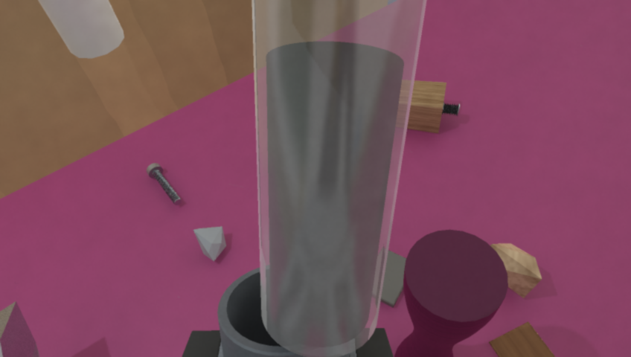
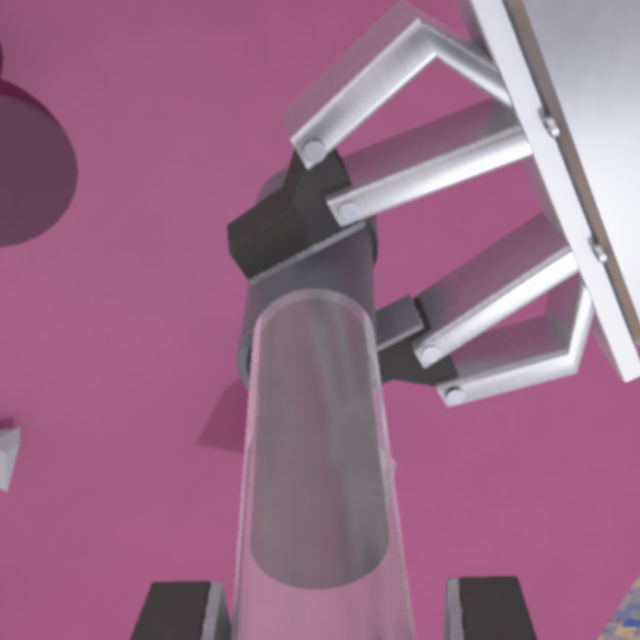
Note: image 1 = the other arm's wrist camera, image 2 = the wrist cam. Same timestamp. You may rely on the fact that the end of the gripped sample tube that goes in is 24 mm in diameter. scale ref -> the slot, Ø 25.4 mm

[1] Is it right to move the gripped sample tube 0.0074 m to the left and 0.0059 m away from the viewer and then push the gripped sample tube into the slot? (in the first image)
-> No. Tilt the gripped sample tube's back end 3° to the left and 4° away from the viewer, pivoting on its tip. Then make that move, and push it straight in.
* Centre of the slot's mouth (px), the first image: (284, 301)
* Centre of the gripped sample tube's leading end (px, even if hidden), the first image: (319, 312)
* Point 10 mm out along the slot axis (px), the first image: (282, 265)
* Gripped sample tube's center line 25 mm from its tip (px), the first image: (325, 213)
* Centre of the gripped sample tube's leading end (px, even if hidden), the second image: (314, 337)
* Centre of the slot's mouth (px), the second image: (307, 365)
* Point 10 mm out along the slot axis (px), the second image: (305, 399)
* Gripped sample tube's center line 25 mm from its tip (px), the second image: (316, 418)
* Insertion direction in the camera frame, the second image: [-0.04, -0.59, 0.81]
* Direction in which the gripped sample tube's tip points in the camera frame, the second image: [-0.08, -0.53, 0.85]
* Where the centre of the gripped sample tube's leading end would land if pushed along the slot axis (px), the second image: (314, 330)
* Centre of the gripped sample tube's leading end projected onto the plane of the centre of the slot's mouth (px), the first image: (319, 319)
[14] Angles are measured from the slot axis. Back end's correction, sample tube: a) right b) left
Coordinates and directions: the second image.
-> b
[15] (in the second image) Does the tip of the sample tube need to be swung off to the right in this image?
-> Yes.
